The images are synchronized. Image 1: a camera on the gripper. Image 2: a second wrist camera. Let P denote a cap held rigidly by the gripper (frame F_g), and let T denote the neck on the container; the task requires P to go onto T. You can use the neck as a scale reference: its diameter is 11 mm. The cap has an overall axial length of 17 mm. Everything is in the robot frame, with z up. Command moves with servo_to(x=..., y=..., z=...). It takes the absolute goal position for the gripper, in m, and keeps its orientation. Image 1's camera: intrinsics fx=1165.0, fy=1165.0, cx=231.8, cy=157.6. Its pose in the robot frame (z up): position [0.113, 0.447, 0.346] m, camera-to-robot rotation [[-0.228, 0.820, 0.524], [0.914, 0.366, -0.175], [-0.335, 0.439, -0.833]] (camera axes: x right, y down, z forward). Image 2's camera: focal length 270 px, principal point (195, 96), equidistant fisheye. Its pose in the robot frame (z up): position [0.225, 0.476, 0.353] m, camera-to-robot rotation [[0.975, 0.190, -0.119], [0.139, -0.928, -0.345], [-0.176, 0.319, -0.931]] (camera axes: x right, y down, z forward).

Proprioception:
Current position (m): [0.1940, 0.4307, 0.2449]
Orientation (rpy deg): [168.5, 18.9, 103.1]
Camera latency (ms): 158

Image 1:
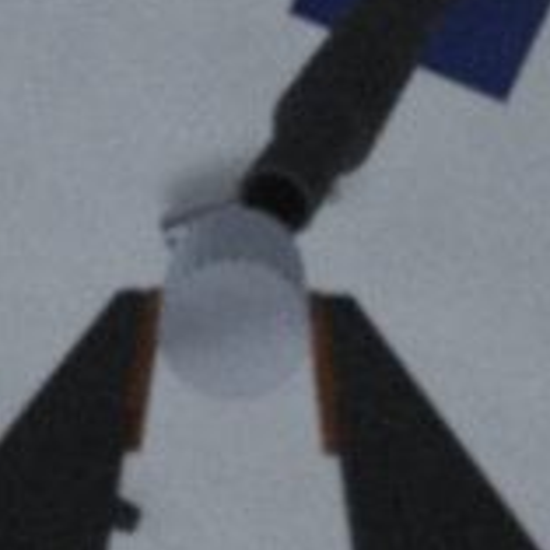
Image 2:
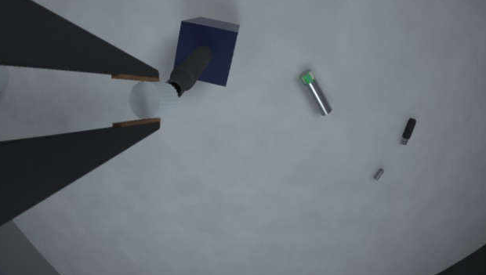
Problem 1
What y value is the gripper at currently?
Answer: 0.4307

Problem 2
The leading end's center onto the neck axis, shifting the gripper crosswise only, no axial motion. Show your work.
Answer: Now at [0.1940, 0.4307, 0.2449]
Move by [0.0002, -0.0006, 0.0000]
x: 0.1940 + 0.0002 = 0.1942
y: 0.4307 - 0.0006 = 0.4301
z: 0.2449 + 0.0000 = 0.2449
So: servo_to(x=0.1942, y=0.4301, z=0.2449)
